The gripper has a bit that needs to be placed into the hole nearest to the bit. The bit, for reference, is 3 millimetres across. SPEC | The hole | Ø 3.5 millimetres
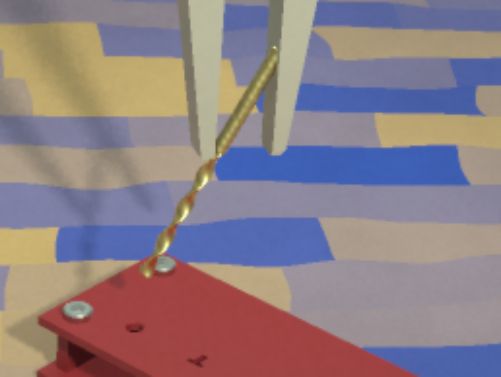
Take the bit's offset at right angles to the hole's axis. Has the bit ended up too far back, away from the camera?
Yes
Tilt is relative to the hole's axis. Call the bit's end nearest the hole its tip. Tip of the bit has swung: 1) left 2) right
1
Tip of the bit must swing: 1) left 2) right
2
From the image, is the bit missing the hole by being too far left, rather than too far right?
No
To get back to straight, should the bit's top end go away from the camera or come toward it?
Toward
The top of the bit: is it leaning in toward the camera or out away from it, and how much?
Out away from the camera, 16 degrees
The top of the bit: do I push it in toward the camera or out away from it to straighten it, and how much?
In toward the camera, 16 degrees
